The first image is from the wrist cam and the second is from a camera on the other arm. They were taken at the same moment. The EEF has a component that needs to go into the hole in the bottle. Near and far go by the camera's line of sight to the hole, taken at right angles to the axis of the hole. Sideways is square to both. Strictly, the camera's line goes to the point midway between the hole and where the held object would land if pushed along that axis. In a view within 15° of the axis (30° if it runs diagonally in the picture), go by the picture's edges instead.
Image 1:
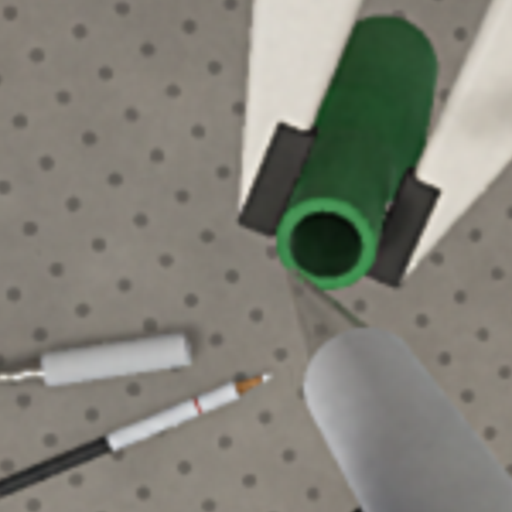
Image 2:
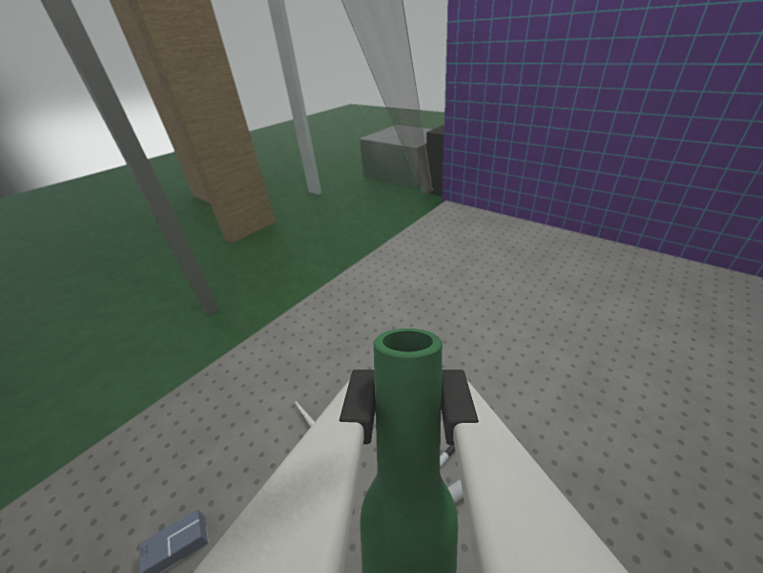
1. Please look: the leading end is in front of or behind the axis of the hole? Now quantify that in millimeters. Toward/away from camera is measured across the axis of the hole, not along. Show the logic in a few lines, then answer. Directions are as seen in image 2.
Image 2: leading end at [427, 191], hole at [407, 340]
Image 1: leading end at [291, 275], hole at [325, 245]
Let g be the gap along the axis, d the offset away from image 2's camera, and s the offset to the right in image 2
s ≈ 4.7 mm
In image 2 it looks 31.6 mm out along the axis: 0.92 g + 0.4 d - 0.01 s = 31.6
In image 1 it looks 6.0 mm out along the axis: 0.41 g + 0.91 d - 0.1 s = 6.0
Solving: g = 38.9 mm, d = -10.4 mm
So: 10.4 mm in front
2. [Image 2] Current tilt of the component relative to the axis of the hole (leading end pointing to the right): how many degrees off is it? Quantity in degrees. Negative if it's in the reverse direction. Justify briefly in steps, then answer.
Leading end at [427, 191]
30 mm back along its center line: [382, 31]
If it were straight, that would be at [428, 33]
The difference has a component of 45.6 px to the left
At about 5.33 px/mm, that's 45.6 / 5.33 = 8.6 mm
Its back end leans asin(8.6 / 30) = 17° that way, so its leading end points to the right
So: 17
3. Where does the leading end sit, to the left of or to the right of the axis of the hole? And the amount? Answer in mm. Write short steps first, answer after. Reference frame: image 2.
Leading end at [427, 191], hole at [407, 340]
Gap along the axis ≈ 39.4 mm
Pushed straight in, it lands at [425, 358]
Its miss has a component of 18.2 px to the right
Scale that way ≈ 3.87 px/mm
Offset = 18.2 / 3.87 = 4.7 mm
So: 4.7 mm right
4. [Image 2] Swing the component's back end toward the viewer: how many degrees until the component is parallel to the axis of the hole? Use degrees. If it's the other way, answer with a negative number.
-14
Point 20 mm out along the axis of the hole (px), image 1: [310, 290]
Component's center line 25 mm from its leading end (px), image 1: [329, 332]
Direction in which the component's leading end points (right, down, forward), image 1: [-0.35, -0.29, 0.89]
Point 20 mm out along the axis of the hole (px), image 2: [407, 269]
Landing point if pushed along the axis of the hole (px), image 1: [325, 186]
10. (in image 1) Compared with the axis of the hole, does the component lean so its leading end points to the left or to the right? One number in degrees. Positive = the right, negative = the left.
-18
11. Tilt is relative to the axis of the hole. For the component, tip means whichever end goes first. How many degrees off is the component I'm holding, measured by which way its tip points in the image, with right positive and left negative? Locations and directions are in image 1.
-18°
